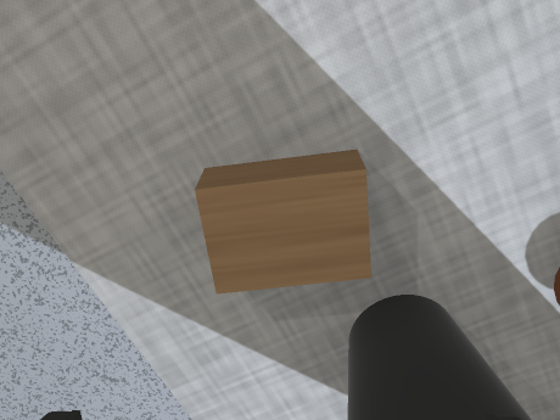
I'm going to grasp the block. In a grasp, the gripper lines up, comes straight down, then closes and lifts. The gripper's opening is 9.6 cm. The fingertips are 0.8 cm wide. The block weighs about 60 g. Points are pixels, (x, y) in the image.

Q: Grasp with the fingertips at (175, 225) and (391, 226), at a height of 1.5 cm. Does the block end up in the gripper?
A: Yes
